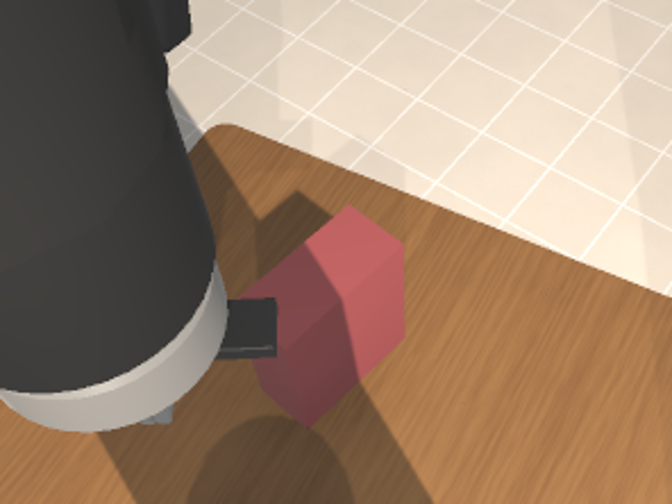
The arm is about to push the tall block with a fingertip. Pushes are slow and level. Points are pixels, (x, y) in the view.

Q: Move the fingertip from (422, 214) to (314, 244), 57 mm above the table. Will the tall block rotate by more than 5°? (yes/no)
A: yes
